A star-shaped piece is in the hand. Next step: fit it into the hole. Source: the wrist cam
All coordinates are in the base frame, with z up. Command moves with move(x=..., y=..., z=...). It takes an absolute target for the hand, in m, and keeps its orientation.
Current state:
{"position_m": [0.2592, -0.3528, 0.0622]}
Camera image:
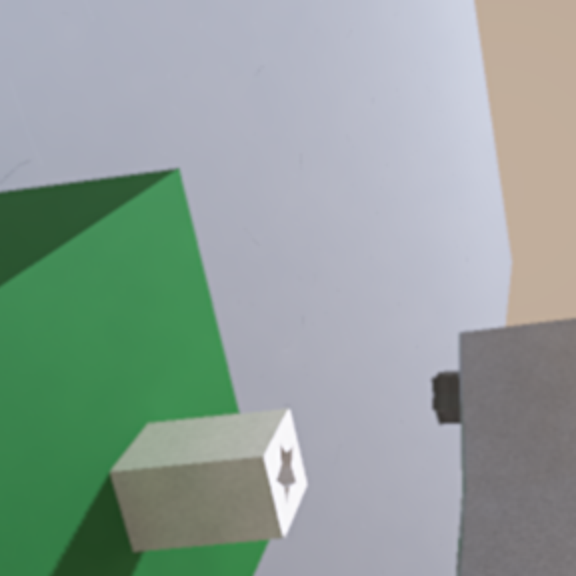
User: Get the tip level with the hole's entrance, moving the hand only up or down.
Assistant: move(x=0.2592, y=-0.3528, z=0.0402)
